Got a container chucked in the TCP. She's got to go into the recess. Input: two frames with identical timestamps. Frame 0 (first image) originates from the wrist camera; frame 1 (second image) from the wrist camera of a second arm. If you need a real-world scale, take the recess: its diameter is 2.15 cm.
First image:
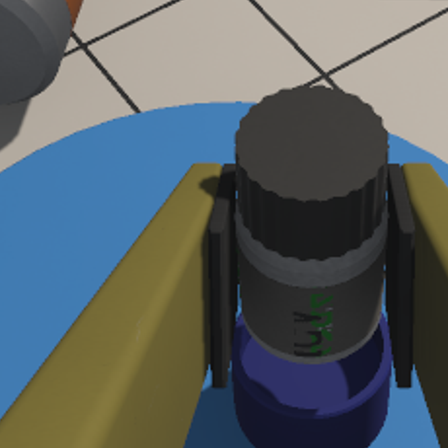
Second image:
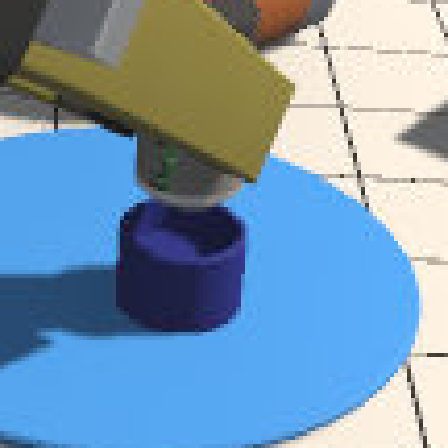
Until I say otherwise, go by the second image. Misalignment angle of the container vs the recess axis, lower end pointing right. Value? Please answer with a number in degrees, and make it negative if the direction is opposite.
-1

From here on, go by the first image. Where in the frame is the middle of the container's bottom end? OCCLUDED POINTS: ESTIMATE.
(311, 311)

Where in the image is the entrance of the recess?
(311, 344)

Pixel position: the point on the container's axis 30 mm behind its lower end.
(311, 178)

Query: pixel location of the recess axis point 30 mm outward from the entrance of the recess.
(311, 225)

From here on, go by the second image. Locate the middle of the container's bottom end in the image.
(187, 188)

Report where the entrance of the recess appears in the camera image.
(183, 227)

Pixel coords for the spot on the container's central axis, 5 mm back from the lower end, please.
(189, 164)

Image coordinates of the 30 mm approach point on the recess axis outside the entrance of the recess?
(195, 87)

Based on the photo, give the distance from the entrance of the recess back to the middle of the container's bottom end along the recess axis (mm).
8.6 mm

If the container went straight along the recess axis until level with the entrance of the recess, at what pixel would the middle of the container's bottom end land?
(184, 226)

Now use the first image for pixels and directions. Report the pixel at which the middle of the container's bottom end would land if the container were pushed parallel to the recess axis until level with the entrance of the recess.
(311, 342)

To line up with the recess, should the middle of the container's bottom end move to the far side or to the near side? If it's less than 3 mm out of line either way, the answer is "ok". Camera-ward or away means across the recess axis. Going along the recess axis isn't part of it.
ok
